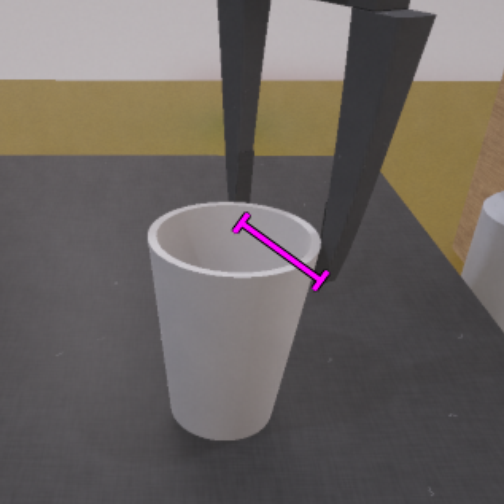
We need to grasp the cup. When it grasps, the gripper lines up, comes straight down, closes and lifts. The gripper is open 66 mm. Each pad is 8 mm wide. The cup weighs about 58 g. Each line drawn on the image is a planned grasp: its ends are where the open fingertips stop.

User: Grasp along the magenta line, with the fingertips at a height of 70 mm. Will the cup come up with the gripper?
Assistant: No
